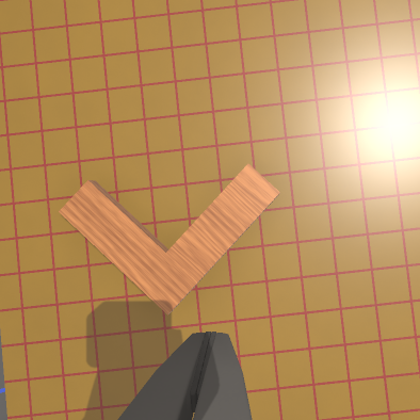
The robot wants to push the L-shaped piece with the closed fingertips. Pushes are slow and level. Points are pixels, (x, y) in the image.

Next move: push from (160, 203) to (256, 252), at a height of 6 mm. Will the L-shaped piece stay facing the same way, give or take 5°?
No.
